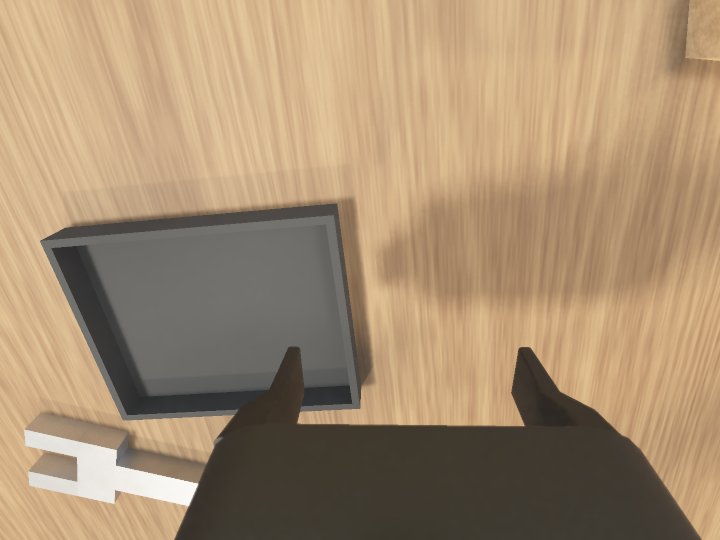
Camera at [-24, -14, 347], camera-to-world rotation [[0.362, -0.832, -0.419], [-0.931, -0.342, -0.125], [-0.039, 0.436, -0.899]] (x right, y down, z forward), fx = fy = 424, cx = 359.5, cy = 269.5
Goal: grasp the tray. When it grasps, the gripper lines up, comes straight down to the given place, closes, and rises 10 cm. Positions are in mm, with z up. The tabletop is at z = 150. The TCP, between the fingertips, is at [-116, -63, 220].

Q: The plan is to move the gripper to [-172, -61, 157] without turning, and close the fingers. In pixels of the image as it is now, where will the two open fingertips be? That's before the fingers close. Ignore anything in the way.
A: [287, 368] and [427, 368]

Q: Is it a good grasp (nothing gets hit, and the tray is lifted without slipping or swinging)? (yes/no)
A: yes

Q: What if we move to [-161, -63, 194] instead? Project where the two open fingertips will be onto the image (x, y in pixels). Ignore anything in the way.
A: [283, 402] and [449, 403]

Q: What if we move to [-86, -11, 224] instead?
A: [175, 259] and [420, 257]

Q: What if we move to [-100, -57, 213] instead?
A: [301, 320] and [515, 320]

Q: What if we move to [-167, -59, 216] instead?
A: [259, 446] and [442, 448]

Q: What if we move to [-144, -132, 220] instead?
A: [436, 469] and [626, 471]

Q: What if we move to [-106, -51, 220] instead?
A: [279, 339] and [499, 339]

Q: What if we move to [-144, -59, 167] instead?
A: [295, 341] and [448, 341]
